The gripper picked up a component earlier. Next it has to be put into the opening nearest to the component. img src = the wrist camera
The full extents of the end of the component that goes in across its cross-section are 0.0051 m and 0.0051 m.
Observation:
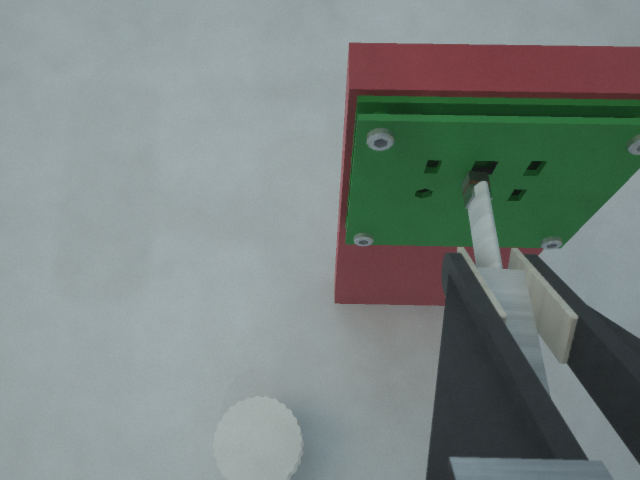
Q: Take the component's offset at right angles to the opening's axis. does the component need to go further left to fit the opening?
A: no
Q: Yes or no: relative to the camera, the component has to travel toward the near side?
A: Yes
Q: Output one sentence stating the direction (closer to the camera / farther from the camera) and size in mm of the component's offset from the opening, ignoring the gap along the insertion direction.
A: The component is 3 mm farther from the camera.
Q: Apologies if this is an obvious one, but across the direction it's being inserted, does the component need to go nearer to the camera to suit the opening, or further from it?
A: nearer
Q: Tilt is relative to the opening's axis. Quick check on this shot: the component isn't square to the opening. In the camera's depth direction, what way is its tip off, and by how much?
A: Away from the camera, 5°
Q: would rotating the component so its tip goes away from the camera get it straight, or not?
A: no
